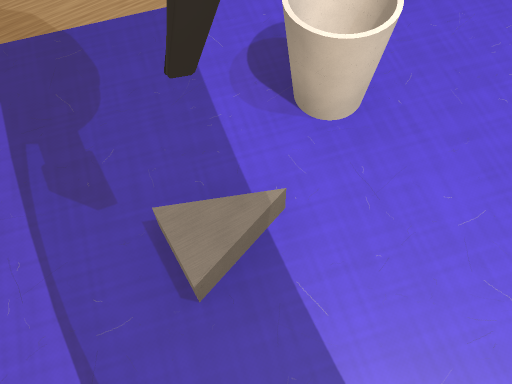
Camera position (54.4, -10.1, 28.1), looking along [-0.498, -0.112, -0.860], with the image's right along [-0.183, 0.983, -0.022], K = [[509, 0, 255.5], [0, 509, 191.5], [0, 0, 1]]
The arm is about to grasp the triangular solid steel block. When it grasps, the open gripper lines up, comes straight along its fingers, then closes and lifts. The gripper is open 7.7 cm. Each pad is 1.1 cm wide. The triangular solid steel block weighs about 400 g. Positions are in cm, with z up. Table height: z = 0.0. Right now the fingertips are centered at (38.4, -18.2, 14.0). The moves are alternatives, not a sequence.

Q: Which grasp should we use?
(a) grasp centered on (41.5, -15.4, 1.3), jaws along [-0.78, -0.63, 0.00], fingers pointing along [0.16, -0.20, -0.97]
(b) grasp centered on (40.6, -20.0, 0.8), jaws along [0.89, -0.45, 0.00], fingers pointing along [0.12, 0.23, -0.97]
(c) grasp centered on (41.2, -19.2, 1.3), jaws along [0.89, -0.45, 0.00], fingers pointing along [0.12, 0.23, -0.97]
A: (a)

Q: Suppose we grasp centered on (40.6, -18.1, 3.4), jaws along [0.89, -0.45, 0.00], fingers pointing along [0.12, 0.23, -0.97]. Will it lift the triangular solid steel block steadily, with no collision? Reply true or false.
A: false

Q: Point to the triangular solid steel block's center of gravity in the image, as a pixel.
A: (213, 235)

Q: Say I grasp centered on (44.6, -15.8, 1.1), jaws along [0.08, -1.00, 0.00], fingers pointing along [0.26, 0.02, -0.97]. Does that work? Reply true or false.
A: false

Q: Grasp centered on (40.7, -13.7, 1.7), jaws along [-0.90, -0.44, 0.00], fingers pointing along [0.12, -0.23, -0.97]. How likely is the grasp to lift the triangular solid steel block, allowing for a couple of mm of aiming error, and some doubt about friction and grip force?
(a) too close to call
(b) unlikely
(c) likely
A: a

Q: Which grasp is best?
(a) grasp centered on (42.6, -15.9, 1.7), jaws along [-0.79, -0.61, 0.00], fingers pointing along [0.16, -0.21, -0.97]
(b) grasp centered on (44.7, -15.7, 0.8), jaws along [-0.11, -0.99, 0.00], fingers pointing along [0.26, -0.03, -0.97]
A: (a)
